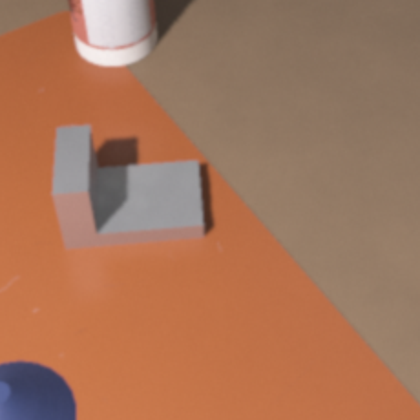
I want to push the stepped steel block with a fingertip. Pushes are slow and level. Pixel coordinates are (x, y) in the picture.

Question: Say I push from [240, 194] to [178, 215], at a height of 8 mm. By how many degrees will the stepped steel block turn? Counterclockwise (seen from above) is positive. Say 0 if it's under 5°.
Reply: -7

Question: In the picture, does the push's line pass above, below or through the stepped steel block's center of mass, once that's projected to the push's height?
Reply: Below it

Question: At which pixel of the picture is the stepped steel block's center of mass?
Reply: [109, 193]
